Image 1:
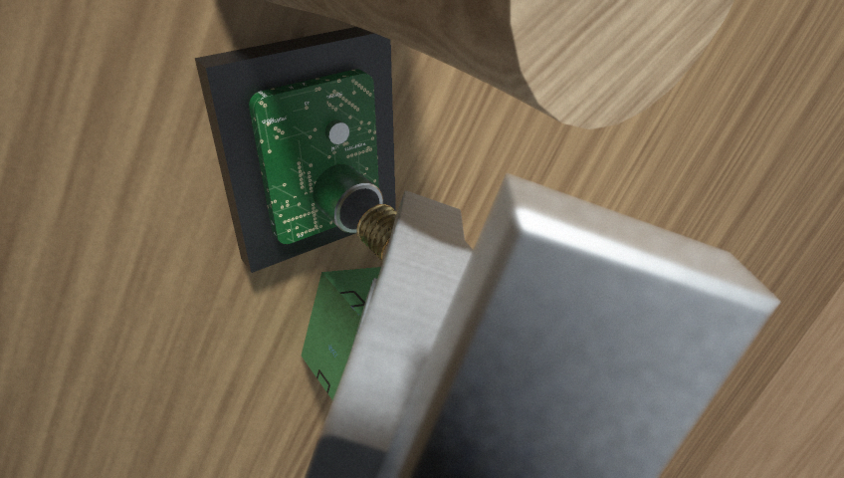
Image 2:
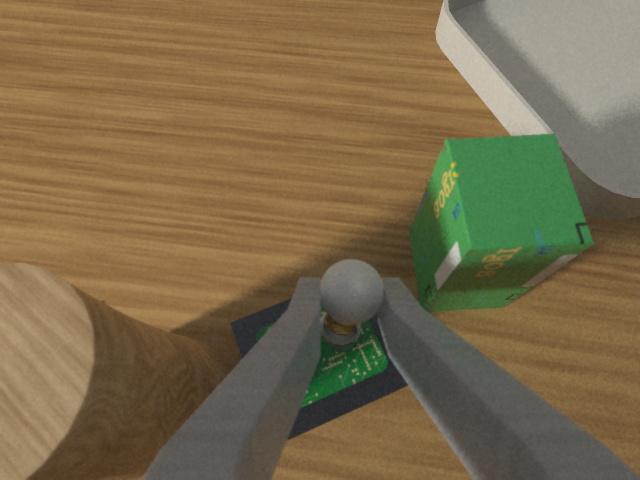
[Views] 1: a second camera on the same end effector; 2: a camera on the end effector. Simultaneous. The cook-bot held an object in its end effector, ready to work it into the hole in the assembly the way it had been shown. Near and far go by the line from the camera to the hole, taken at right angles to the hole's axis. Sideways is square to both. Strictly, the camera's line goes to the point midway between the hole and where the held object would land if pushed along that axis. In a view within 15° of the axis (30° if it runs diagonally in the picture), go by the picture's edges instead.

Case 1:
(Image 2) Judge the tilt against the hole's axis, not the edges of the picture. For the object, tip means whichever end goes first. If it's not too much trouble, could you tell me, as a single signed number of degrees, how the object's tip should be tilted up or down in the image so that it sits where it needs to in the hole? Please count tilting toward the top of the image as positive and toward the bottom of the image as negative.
+6°
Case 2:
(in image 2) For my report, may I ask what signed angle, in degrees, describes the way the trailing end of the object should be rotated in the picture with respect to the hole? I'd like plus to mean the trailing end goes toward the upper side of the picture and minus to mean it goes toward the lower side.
-6°
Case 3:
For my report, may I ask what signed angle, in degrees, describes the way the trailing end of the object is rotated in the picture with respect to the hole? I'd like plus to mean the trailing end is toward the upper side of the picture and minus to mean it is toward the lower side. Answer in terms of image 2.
+6°
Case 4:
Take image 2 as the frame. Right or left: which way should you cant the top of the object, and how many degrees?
Left, 6 degrees
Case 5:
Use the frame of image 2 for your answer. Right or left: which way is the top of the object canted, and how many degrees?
Right, 6 degrees
